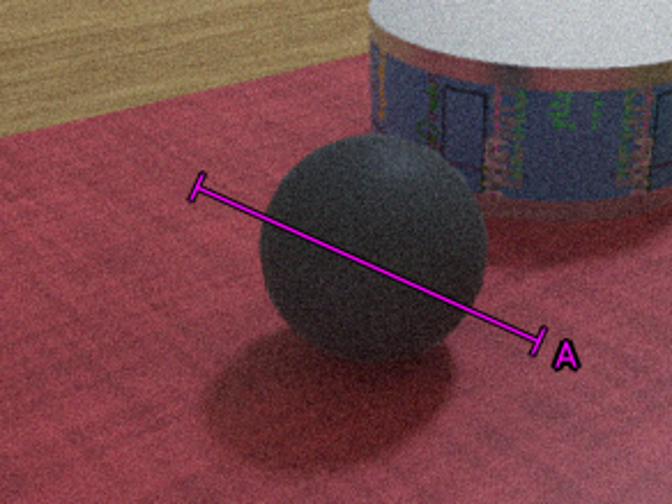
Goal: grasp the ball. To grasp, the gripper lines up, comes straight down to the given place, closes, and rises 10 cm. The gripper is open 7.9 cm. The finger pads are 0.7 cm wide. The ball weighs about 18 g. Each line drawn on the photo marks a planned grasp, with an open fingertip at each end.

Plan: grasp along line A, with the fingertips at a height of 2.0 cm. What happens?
It's held firmly, and lifts cleanly.
